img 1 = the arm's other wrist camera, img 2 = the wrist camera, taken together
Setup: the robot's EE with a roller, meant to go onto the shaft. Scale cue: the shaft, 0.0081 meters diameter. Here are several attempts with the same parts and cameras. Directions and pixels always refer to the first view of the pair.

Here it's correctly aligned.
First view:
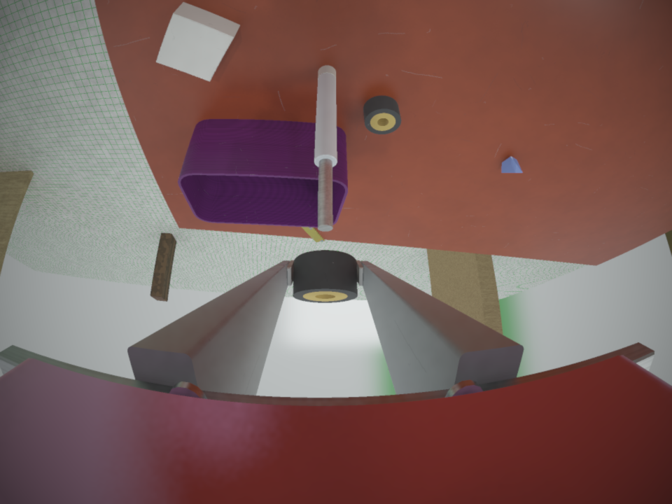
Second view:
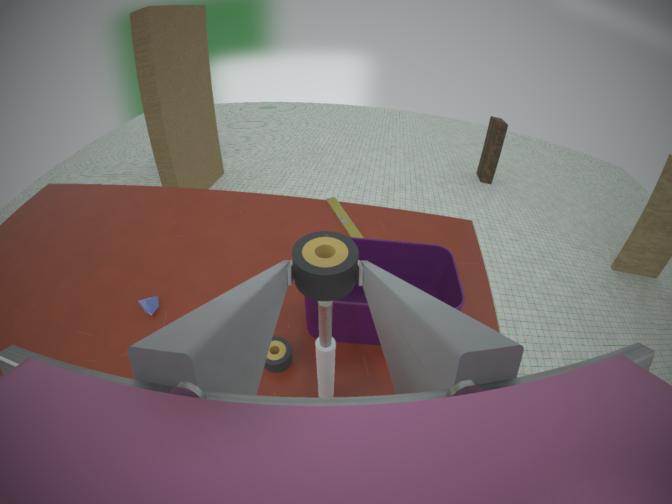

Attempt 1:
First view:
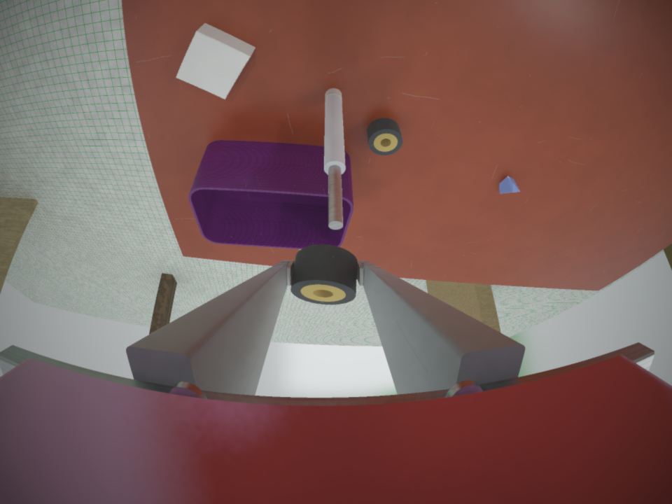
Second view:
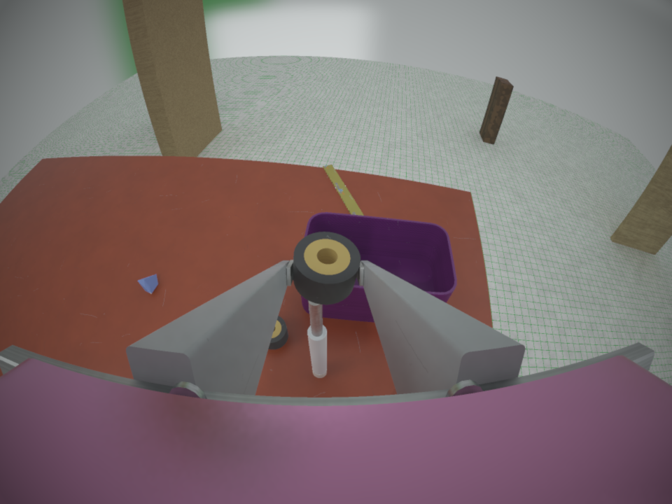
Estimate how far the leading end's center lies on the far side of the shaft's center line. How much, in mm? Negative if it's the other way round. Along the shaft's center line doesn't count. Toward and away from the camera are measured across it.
-1
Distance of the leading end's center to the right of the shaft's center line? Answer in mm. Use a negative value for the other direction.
-5
